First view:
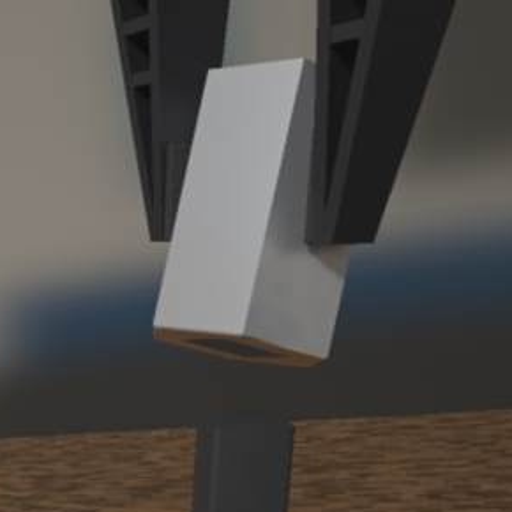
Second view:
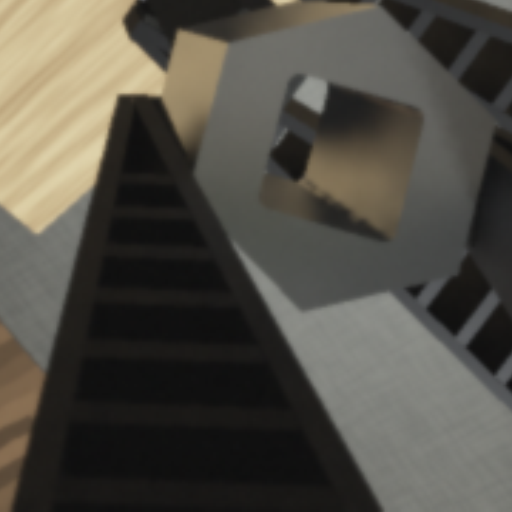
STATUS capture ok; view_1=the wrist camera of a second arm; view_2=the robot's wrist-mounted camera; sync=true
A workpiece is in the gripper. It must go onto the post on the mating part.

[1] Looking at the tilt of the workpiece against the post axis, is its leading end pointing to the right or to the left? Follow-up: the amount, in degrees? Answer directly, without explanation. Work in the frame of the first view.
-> left, 8°
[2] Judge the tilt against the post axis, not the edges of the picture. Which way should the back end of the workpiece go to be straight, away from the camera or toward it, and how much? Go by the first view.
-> Toward the camera, 15 degrees.
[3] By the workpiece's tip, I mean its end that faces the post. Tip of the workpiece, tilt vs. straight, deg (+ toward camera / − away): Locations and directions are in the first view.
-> 15°
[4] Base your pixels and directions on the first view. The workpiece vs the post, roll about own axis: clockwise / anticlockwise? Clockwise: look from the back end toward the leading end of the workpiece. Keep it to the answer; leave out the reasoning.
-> anticlockwise
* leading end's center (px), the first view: (234, 348)
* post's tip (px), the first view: (244, 417)
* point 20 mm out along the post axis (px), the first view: (253, 293)
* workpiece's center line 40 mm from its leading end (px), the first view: (288, 100)
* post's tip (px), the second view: (254, 70)
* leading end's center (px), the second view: (264, 116)
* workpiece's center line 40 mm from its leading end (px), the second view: (341, 157)
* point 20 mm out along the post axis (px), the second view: (295, 129)
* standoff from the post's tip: 11 mm
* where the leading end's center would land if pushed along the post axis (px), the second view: (243, 84)
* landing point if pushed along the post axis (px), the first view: (229, 417)
